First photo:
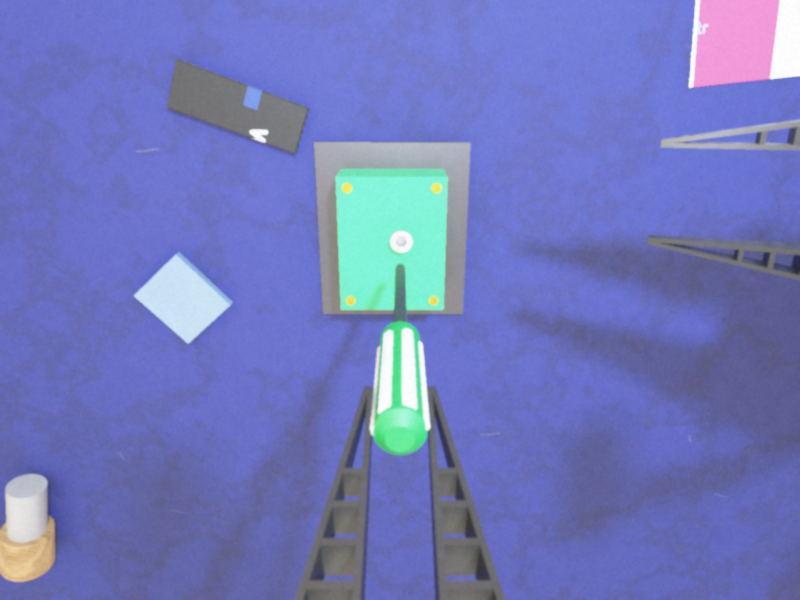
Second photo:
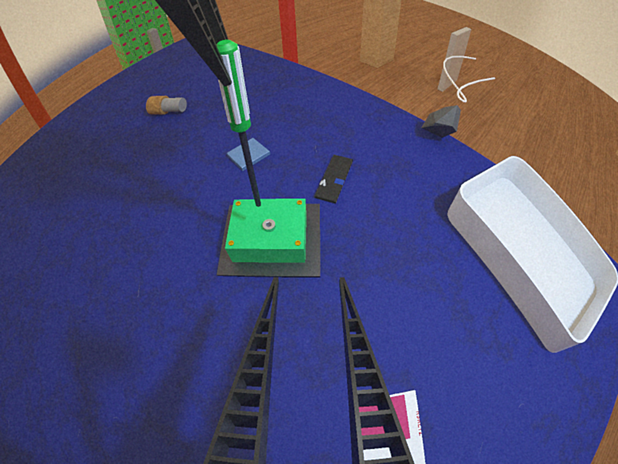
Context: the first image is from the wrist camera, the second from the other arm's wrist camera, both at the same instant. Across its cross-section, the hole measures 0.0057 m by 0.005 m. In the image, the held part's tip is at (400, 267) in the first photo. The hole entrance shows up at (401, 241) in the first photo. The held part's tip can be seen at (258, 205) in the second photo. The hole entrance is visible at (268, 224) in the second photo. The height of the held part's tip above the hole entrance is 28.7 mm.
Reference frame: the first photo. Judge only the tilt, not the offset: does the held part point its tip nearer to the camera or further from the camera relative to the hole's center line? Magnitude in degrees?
further, 1°
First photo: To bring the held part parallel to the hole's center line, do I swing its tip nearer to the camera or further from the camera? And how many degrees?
nearer, 1°
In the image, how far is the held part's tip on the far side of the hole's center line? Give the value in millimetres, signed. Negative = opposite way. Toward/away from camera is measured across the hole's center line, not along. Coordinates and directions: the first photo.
4.7
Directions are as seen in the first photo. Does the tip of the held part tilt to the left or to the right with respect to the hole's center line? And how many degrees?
0°
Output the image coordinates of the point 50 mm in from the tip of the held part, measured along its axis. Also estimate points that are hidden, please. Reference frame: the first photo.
(400, 304)
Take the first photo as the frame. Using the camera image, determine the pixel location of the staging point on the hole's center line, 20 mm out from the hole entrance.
(401, 252)
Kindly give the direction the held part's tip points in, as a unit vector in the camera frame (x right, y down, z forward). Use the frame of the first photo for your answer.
[0.00, -0.34, 0.94]
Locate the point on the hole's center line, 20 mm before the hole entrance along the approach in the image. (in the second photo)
(265, 211)
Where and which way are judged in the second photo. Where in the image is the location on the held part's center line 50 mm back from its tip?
(248, 163)
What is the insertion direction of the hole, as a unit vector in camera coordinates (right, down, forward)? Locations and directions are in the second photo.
[0.03, 0.53, 0.85]
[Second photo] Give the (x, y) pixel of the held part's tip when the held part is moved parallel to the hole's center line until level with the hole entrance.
(263, 223)
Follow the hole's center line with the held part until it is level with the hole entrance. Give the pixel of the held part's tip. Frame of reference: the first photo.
(400, 250)
